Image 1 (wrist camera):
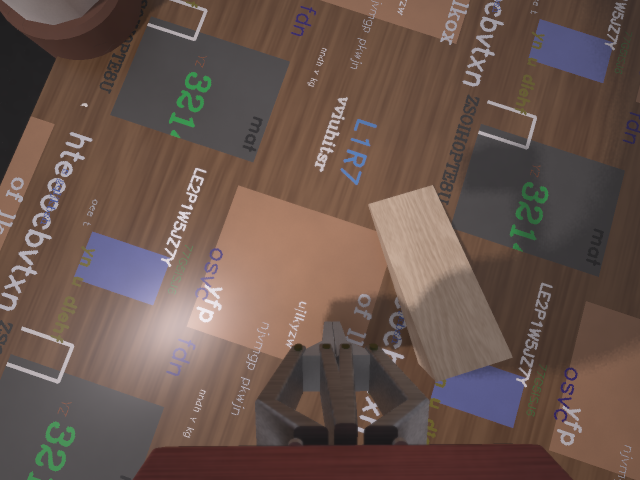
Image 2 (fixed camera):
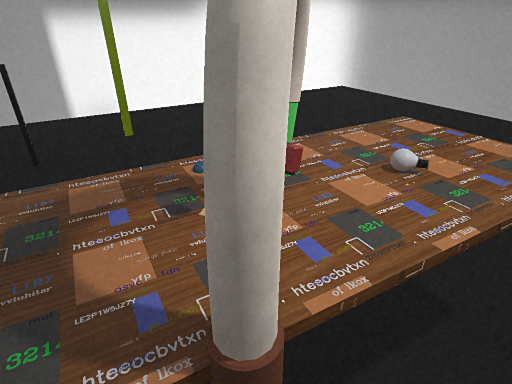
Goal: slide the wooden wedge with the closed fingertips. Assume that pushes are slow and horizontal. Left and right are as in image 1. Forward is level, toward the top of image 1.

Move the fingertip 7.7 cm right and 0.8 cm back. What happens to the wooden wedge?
It slides, and turns counterclockwise by about 25° (seen from above).

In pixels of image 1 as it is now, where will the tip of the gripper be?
[445, 348]

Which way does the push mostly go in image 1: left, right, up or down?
right

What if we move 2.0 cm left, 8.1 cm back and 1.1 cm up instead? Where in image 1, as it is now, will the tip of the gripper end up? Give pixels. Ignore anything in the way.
[301, 478]
